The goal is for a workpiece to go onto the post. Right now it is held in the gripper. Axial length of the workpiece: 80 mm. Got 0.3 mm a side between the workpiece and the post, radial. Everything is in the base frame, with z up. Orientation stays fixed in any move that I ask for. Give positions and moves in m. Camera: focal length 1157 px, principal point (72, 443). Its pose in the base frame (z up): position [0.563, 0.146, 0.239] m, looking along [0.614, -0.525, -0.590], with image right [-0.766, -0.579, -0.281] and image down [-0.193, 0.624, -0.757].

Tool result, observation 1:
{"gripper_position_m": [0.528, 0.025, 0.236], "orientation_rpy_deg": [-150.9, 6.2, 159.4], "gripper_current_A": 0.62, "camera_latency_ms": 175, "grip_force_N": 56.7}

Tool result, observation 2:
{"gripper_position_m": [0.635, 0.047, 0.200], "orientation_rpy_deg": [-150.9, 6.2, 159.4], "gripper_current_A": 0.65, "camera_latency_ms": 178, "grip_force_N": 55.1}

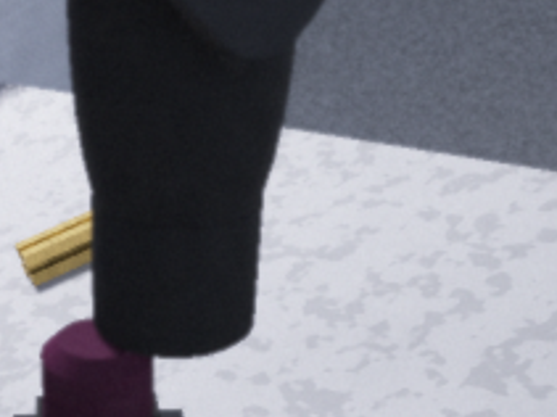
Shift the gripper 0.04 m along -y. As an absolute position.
[0.635, 0.007, 0.200]

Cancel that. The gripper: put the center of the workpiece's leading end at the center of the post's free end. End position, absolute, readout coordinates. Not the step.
[0.640, 0.055, 0.202]
